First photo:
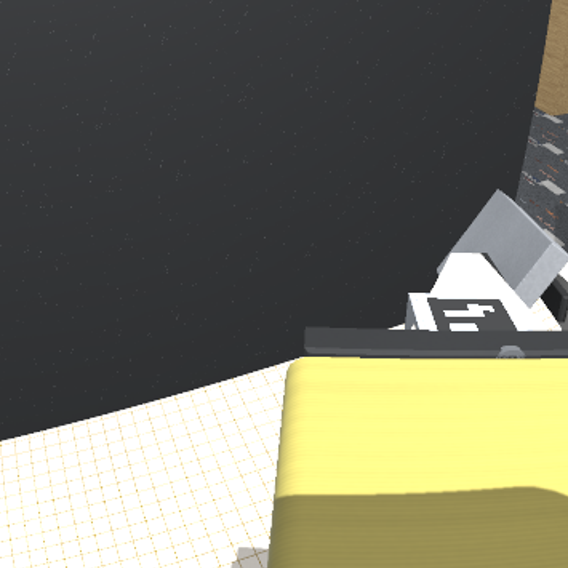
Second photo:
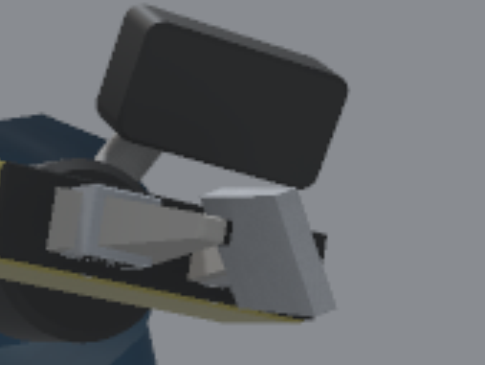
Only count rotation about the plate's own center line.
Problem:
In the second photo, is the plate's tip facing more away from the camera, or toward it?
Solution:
toward

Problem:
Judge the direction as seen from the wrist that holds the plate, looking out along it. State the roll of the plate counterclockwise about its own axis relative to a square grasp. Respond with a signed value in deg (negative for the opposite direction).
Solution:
-32

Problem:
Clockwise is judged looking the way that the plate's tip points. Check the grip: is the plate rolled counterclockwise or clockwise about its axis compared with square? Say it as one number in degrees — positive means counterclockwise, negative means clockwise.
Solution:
-32

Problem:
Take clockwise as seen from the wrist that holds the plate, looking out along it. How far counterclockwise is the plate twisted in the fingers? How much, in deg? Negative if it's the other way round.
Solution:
-32

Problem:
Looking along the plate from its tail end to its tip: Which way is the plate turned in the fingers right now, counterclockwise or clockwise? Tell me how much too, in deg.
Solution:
32 degrees clockwise
